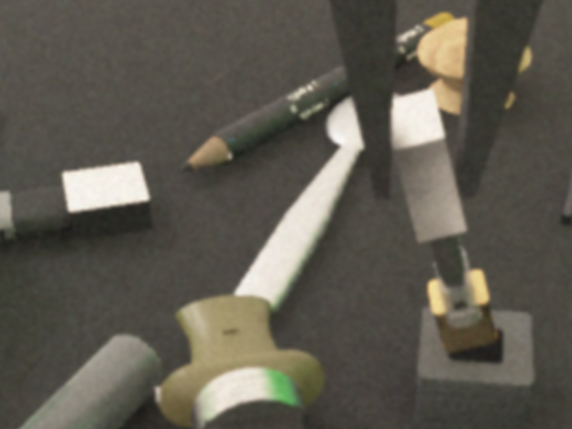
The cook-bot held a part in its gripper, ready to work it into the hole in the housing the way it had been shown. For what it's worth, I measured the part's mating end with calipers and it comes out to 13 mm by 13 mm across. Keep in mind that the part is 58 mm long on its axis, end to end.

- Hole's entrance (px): [476, 344]
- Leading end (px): [468, 331]
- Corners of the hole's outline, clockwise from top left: [449, 324], [504, 328], [504, 364], [447, 360]
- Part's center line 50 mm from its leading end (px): [422, 153]
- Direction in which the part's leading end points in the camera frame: [0.25, 0.75, 0.61]
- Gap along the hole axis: 2.2 mm
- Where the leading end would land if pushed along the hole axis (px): [467, 338]
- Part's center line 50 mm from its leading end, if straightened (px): [486, 148]
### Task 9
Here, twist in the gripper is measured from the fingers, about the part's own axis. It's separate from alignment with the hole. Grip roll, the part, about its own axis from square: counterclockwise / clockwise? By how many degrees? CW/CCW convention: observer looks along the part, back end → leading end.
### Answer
0°
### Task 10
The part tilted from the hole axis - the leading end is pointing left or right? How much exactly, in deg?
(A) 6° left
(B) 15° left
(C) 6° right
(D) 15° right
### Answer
D
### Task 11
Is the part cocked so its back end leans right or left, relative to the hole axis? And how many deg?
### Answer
Left, 15°
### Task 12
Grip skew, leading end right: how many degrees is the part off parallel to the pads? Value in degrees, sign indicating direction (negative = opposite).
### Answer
+15
